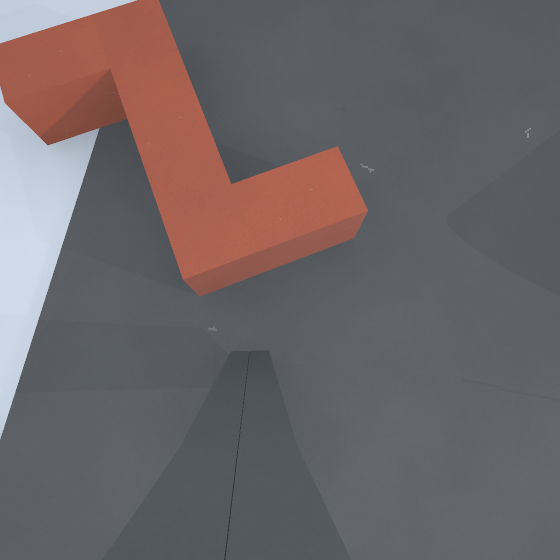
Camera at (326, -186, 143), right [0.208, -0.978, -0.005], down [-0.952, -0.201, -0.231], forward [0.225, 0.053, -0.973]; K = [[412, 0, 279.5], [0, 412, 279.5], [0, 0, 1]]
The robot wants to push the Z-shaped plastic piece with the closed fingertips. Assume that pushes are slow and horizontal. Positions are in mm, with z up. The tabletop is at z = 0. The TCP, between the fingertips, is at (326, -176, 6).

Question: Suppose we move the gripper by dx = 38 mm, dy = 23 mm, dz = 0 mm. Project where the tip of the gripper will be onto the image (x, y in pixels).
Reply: (210, 246)

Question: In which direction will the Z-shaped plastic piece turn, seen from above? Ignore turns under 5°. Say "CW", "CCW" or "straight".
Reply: straight
